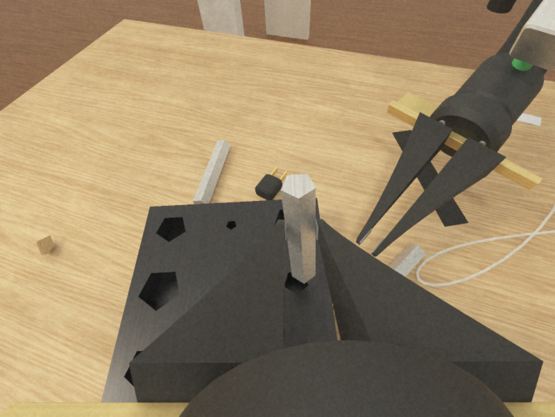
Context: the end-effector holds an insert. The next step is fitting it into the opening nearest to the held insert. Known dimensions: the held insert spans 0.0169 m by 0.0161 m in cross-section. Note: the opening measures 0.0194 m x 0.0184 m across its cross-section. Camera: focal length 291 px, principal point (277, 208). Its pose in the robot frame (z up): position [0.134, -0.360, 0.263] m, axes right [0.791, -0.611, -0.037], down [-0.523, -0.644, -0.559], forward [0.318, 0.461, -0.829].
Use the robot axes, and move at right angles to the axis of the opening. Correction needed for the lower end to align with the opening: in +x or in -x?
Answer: -x
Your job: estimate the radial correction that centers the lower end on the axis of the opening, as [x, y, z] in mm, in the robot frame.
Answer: [-3.2, 4.1, 0.0]
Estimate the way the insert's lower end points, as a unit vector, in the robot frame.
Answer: [-0.01, -0.11, -0.99]
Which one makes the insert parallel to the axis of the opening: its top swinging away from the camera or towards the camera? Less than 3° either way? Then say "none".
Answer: Towards
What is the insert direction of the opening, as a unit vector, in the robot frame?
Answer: [0.00, 0.00, -1.00]
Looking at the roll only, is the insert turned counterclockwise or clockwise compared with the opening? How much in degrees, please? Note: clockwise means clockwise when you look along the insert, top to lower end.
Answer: 2.2° clockwise
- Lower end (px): (303, 272)
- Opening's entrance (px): (296, 282)
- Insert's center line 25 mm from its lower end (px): (302, 254)
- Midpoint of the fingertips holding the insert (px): (300, 224)
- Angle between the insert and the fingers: 56.2°
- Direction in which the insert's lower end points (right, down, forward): [0.10, 0.63, 0.77]
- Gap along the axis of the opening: 0.0236 m
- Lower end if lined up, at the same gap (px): (296, 270)
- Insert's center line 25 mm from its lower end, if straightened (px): (304, 258)
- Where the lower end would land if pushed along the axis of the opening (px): (302, 283)
